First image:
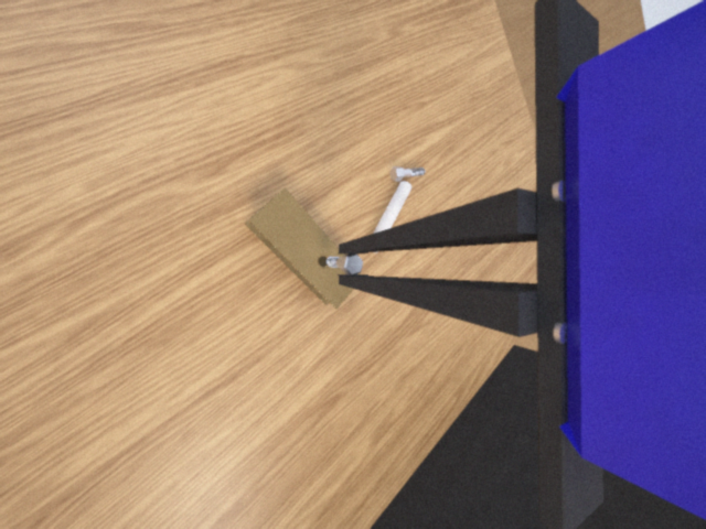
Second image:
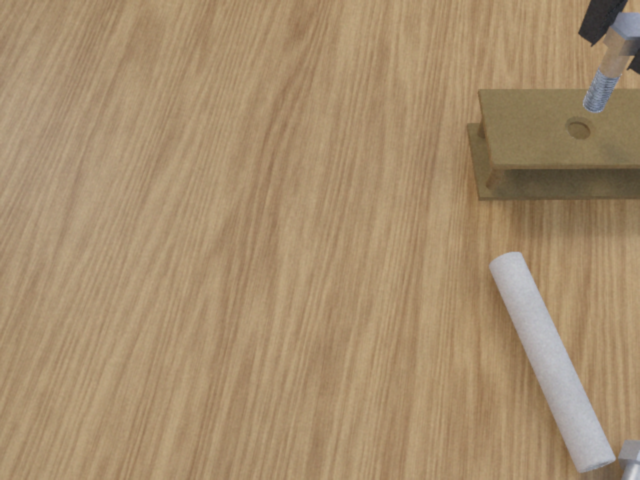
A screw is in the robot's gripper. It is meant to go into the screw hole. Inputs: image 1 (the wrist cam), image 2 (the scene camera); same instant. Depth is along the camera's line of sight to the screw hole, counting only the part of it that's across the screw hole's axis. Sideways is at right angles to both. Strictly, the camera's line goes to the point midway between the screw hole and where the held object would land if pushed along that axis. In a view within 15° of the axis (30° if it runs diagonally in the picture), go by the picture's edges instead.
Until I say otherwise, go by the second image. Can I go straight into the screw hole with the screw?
Yes. It's lined up and straight, so guide it straight in.
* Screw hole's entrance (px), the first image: x=324, y=261
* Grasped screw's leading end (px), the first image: x=331, y=261
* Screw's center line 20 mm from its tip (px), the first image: x=342, y=263
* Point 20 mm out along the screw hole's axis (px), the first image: x=334, y=261
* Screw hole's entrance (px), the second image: x=580, y=128
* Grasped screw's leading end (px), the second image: x=593, y=105
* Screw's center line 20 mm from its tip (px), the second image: x=612, y=65
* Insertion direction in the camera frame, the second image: [-0.04, 0.49, 0.87]
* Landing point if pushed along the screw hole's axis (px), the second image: x=580, y=128
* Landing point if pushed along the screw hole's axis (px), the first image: x=324, y=261
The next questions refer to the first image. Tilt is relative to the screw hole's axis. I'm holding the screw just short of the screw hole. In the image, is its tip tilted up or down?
Up
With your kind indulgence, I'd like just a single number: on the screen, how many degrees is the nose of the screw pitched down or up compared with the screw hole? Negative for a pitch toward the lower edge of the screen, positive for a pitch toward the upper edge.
+2°
